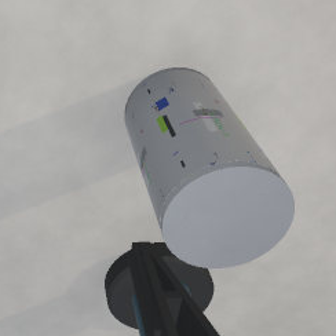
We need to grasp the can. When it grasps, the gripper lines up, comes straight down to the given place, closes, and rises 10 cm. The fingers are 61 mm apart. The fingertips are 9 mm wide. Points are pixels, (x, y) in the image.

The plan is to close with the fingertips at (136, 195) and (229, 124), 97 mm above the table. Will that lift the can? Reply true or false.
false
